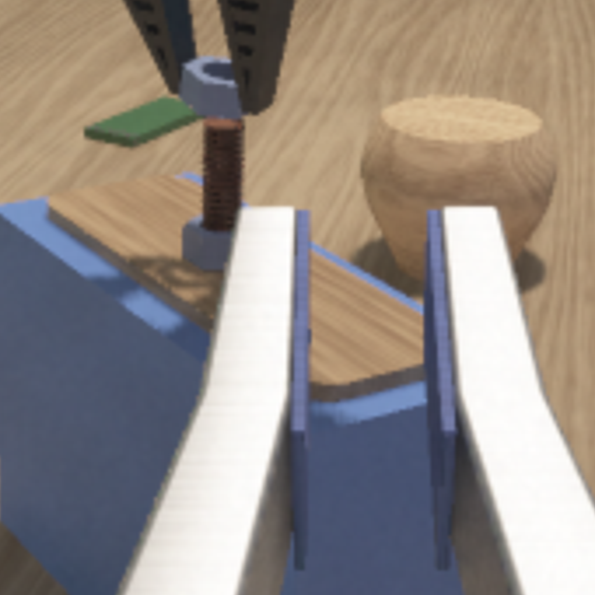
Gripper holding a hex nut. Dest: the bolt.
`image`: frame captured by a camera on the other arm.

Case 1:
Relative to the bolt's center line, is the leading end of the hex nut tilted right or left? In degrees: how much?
7.3 degrees left

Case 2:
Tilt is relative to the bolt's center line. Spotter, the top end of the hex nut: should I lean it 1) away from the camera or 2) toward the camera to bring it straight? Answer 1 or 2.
1

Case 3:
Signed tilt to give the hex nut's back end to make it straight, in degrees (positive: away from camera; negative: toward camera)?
+6.6°

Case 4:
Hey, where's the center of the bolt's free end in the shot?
[223, 121]

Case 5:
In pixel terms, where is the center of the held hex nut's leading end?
[218, 105]

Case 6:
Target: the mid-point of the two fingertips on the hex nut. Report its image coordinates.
[221, 99]

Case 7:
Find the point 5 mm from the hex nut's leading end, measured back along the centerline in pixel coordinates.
[222, 80]

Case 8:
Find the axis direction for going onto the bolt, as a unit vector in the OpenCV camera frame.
[-0.03, 0.95, 0.30]

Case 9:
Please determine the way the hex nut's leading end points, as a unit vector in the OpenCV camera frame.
[-0.16, 0.90, 0.40]

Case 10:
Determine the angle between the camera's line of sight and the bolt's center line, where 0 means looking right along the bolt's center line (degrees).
73.1

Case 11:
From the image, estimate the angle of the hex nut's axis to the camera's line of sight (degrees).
67.2

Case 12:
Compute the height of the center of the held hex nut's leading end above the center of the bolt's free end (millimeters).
3.1

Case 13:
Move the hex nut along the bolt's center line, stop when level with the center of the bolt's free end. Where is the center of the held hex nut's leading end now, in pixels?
[218, 120]
